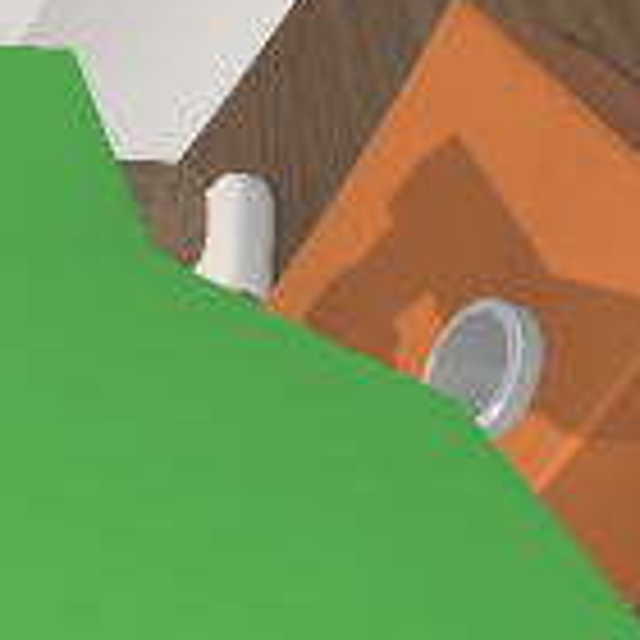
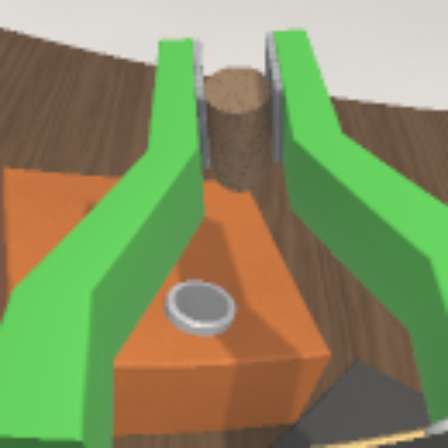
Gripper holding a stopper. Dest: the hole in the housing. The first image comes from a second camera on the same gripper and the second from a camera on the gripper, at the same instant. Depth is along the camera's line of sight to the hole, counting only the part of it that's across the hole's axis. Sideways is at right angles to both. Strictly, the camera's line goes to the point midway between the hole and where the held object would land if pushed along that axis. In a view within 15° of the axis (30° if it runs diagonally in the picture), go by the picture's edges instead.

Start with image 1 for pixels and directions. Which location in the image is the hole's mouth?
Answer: (466, 369)
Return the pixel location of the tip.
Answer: (187, 216)
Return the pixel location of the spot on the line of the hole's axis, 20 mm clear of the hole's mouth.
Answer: (296, 320)
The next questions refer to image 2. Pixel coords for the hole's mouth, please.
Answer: (201, 302)
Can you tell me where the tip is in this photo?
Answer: (240, 173)
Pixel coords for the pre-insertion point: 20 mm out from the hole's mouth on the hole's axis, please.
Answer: (224, 237)
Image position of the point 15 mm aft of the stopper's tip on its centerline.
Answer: (238, 125)
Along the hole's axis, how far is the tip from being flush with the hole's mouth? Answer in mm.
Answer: 31.7 mm
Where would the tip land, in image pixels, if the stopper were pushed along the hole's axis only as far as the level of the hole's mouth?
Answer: (205, 279)
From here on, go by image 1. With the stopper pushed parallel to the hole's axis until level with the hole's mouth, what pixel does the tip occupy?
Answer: (457, 307)
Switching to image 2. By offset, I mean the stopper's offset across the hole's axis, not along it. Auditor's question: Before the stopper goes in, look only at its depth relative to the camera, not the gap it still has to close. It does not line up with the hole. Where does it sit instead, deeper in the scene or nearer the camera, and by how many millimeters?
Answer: Deeper in the scene, 7.7 mm
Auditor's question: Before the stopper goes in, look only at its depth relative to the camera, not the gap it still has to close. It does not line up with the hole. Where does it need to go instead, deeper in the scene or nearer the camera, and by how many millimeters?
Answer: Nearer the camera, 7.7 mm
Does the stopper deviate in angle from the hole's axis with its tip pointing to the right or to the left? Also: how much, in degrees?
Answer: 12° right
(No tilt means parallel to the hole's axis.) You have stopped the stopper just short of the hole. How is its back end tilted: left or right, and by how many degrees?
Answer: Left, 12°
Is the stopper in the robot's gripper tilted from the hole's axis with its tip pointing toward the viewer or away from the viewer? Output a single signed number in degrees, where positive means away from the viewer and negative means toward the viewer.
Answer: +19
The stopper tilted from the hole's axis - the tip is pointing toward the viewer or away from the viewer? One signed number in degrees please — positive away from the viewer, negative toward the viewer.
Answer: +19
